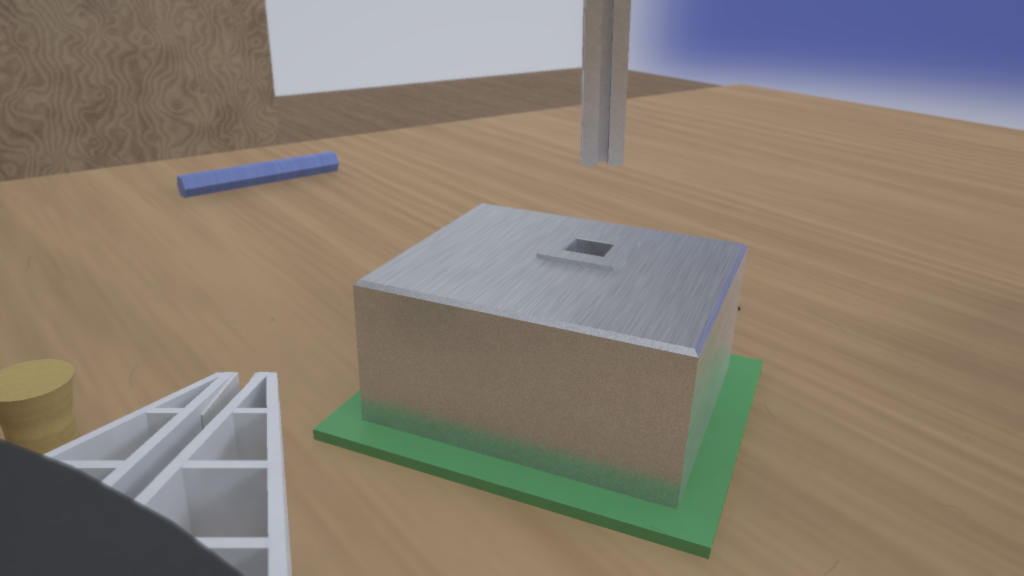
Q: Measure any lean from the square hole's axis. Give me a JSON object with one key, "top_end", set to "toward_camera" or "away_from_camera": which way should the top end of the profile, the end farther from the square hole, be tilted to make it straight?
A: {"top_end": "away_from_camera"}
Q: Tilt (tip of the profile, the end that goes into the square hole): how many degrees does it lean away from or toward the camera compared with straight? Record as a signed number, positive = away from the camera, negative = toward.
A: 8°
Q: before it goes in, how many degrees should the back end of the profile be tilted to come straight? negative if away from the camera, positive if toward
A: -8°
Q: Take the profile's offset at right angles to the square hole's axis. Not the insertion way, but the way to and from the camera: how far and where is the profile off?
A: 3 mm too far from the camera
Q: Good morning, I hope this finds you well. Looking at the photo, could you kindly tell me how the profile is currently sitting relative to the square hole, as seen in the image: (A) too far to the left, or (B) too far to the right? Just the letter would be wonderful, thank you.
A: B
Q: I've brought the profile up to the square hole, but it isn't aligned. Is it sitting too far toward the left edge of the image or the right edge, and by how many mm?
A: The right edge, 1 mm
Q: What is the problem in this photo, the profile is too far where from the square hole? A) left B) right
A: B
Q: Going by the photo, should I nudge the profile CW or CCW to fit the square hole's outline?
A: Nudge it 22° CW.
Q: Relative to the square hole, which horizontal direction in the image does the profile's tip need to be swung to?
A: Left
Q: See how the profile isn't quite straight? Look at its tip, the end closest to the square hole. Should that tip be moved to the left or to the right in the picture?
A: Left
